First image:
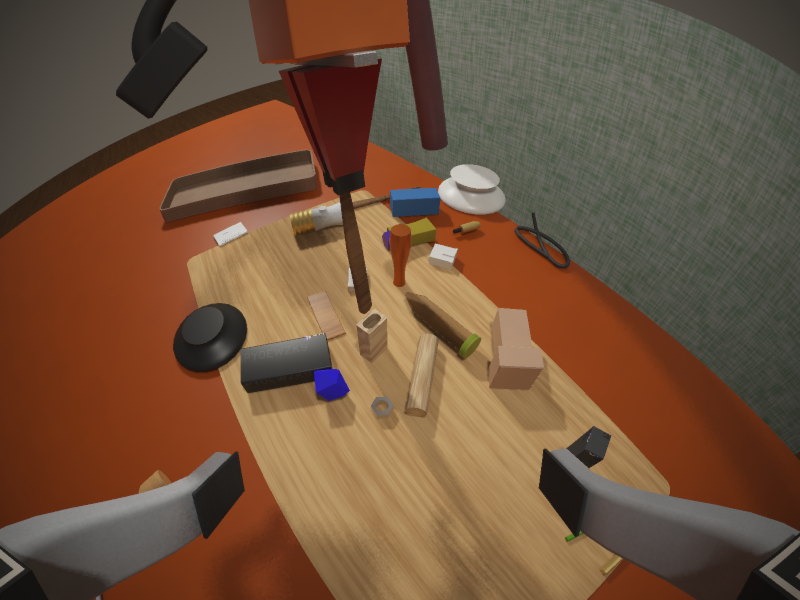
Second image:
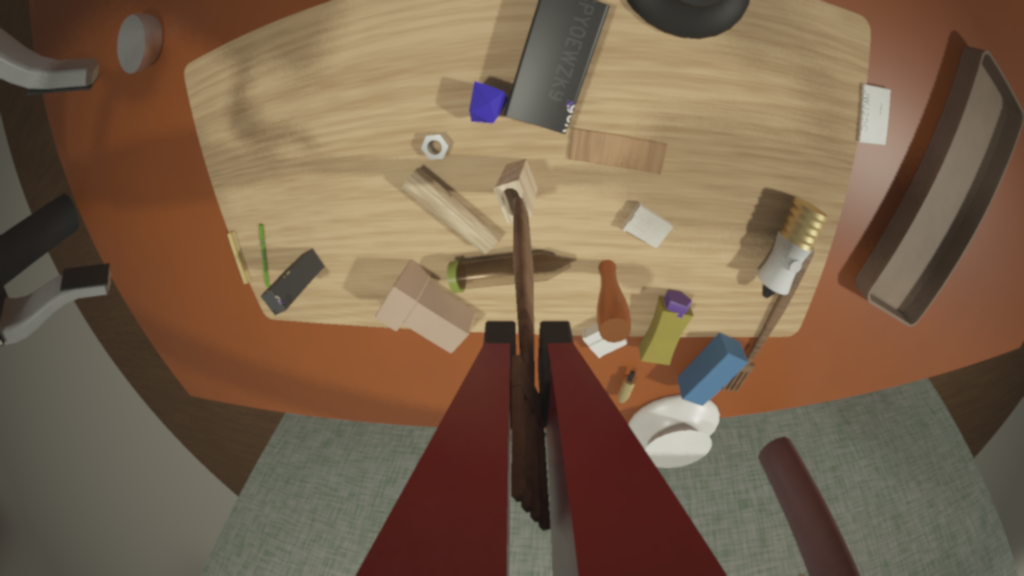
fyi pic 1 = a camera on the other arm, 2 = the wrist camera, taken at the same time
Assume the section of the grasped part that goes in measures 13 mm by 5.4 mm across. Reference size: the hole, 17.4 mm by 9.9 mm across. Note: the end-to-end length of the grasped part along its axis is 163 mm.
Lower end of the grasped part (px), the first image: (366, 311)
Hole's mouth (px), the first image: (371, 321)
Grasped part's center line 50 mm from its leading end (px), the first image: (356, 261)
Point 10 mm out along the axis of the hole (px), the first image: (371, 313)
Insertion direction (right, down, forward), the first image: [-0.02, 0.66, 0.75]
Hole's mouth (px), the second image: (512, 202)
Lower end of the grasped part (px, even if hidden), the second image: (520, 205)
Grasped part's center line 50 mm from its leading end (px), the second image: (522, 247)
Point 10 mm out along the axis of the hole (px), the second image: (510, 209)
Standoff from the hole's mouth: 8.2 mm
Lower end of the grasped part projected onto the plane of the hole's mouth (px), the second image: (522, 199)
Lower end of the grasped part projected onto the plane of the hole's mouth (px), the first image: (366, 317)

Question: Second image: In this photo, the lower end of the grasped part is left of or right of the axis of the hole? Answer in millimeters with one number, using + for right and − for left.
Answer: 4.6

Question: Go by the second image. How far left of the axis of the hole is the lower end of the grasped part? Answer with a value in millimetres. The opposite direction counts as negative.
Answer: -4.6

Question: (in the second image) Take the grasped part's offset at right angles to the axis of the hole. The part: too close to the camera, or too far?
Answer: Too close

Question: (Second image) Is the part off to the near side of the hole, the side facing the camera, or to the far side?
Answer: near

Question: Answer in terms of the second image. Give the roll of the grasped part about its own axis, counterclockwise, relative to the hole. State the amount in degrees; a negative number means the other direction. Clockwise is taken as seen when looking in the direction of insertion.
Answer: 0.0

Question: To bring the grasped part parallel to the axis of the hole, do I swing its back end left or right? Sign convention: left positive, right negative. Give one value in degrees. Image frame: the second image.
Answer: 6.5

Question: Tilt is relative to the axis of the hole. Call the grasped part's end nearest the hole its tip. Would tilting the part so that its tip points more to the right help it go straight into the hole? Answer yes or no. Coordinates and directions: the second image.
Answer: yes

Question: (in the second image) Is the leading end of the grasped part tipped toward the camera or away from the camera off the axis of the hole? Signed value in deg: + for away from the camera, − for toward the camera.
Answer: 3.9

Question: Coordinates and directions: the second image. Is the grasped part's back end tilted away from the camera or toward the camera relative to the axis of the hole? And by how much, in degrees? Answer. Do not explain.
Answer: Toward, 3.9 degrees

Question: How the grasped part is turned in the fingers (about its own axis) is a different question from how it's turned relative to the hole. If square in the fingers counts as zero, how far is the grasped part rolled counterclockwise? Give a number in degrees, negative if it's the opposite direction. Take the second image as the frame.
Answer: 20.5

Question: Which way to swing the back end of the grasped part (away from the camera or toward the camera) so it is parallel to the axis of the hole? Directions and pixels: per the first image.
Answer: Toward

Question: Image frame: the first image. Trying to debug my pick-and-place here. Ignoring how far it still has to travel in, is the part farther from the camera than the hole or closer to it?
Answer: Farther

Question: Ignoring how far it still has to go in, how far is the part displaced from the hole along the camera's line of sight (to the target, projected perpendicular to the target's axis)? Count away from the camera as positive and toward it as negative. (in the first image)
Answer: +4.1 mm
